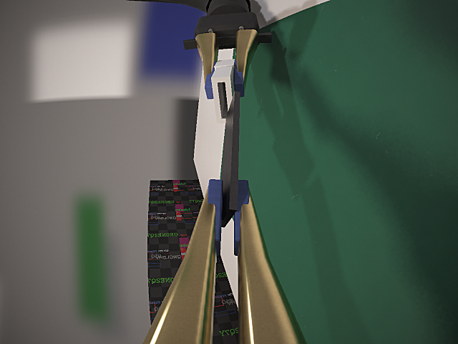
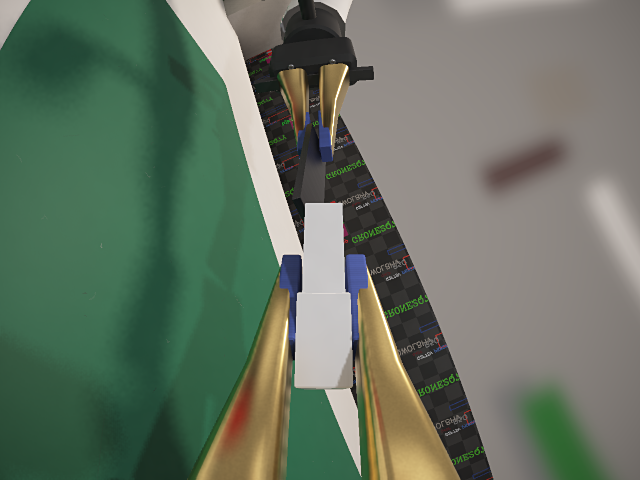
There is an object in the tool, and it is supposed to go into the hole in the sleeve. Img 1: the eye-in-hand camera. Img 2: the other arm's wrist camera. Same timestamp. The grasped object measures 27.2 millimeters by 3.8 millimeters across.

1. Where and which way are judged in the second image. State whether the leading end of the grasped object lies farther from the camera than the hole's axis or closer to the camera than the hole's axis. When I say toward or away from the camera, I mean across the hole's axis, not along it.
Farther
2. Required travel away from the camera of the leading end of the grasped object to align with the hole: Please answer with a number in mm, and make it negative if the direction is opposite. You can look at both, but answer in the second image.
-2.7
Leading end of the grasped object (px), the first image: (232, 105)
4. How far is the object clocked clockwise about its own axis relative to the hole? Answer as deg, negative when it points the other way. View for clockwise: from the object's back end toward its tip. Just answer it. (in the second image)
19
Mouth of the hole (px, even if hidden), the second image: (323, 228)
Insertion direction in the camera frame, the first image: [0.04, -0.60, 0.80]
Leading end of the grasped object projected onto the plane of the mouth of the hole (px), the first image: (232, 103)
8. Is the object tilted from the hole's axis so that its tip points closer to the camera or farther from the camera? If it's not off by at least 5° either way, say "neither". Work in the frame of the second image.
Closer
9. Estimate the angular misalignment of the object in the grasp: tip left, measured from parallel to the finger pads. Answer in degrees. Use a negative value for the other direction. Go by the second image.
1
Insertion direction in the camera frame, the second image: [0.00, 0.86, -0.51]
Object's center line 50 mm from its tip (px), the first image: (229, 162)
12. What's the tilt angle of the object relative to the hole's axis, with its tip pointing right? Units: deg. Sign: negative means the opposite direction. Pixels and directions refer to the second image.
-2
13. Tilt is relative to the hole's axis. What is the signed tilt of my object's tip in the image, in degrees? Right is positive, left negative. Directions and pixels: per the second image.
-2°
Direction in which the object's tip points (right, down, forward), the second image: [-0.03, 0.65, -0.76]
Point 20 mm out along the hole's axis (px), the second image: (323, 190)
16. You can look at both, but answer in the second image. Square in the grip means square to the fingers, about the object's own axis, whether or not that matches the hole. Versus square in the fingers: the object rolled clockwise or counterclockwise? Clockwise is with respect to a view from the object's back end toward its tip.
Clockwise
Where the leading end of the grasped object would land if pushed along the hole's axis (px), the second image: (307, 231)
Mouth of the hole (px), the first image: (223, 101)
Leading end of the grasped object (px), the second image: (307, 222)
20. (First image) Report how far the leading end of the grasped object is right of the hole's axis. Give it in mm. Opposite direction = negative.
7.3
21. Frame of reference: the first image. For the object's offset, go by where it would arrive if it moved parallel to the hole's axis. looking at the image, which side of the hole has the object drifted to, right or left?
right
